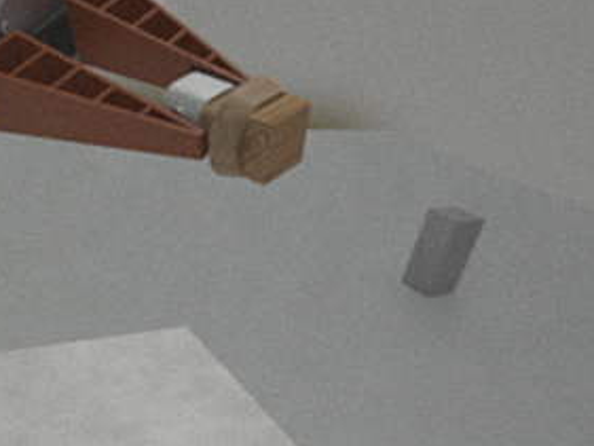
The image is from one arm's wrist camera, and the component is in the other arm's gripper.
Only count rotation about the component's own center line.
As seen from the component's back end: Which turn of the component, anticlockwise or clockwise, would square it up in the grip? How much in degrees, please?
10.6 degrees clockwise
